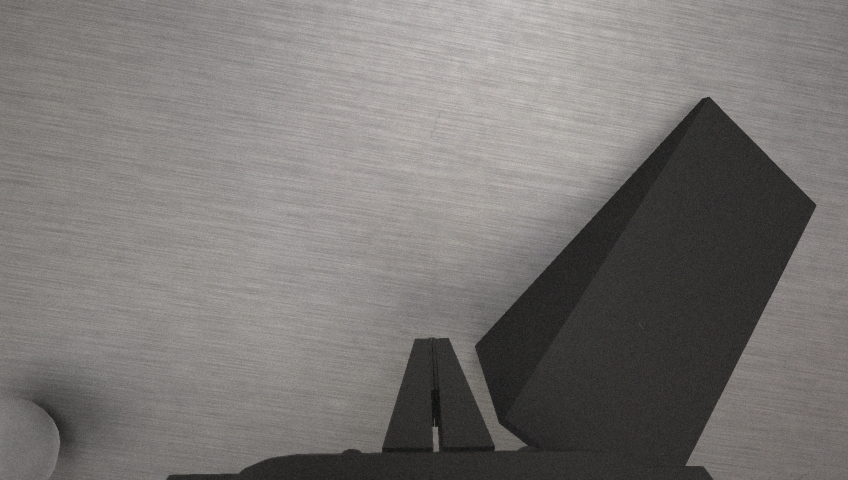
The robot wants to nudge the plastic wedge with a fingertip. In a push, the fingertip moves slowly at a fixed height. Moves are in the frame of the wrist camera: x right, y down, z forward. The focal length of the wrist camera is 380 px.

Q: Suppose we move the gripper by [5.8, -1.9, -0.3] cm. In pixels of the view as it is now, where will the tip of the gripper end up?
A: [613, 296]

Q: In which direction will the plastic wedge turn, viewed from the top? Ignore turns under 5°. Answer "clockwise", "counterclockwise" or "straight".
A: straight
